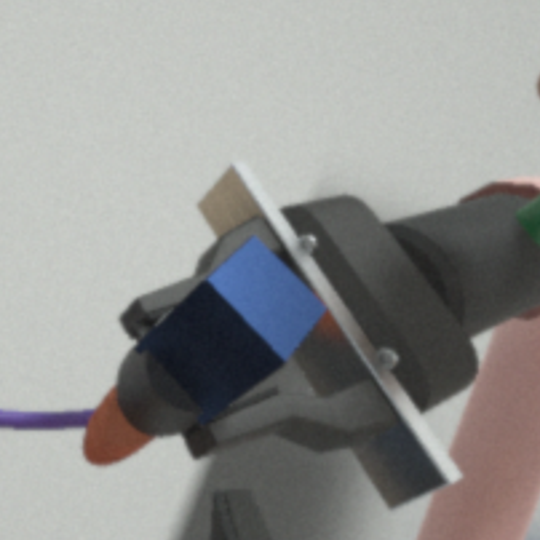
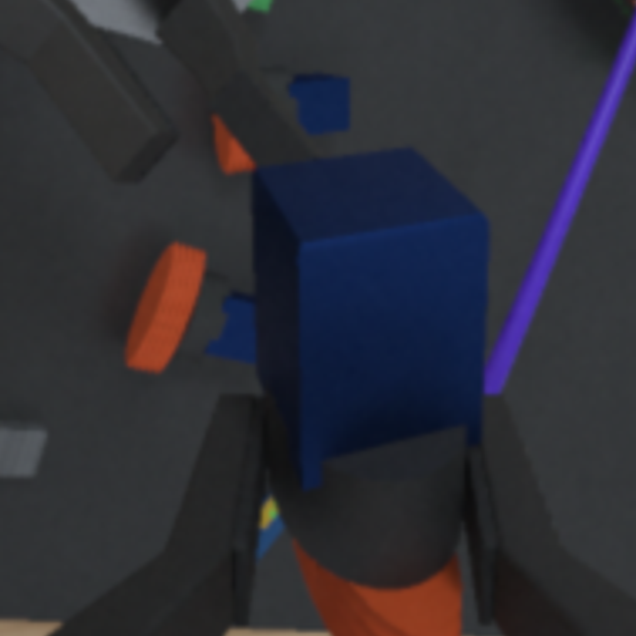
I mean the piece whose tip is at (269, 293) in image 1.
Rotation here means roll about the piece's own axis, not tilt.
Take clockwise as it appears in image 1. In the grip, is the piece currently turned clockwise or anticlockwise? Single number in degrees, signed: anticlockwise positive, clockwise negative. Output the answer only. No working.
19.1
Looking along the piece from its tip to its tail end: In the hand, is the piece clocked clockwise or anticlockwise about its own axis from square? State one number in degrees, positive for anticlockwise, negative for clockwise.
19.1
